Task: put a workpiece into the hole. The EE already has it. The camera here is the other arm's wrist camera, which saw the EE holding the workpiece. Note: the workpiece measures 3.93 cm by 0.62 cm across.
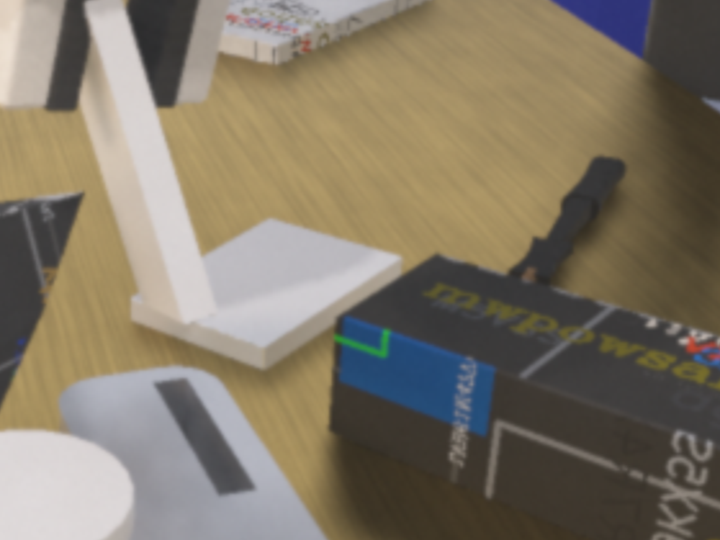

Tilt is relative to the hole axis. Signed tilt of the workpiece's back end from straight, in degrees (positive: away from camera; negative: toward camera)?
+18°
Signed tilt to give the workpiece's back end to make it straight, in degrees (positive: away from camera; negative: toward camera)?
-18°
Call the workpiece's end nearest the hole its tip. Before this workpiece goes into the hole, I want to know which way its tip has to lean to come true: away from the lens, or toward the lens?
Away from the lens
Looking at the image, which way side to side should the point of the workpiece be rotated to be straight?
Left
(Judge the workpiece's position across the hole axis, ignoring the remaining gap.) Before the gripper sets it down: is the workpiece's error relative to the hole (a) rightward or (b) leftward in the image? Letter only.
b
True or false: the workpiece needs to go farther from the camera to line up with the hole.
False
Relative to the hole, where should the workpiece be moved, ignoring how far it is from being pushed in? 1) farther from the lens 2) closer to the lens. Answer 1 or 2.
2
